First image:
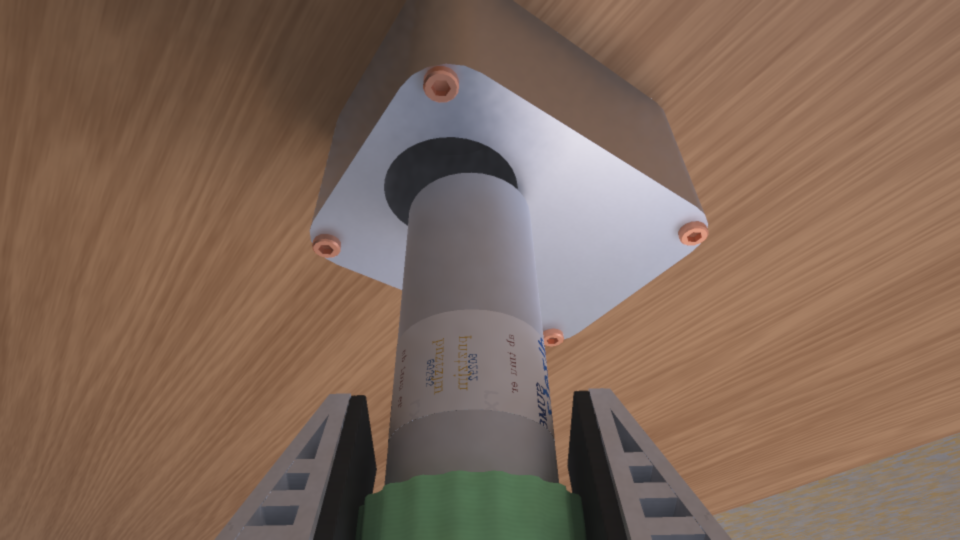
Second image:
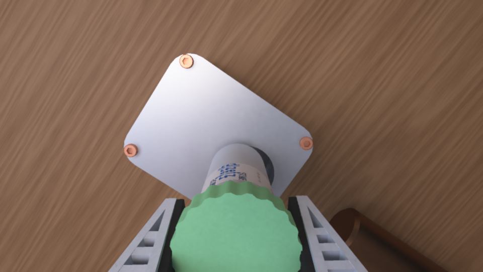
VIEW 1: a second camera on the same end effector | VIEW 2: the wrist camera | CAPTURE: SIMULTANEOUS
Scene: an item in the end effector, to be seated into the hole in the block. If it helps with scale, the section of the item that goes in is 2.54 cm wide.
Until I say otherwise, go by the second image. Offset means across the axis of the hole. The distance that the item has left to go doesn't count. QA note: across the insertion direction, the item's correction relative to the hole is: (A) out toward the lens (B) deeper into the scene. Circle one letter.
B
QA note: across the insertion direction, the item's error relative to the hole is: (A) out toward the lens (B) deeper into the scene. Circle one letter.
A
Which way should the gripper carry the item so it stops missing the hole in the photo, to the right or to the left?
It should carry it to the right.
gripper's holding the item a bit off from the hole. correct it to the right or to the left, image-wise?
to the right
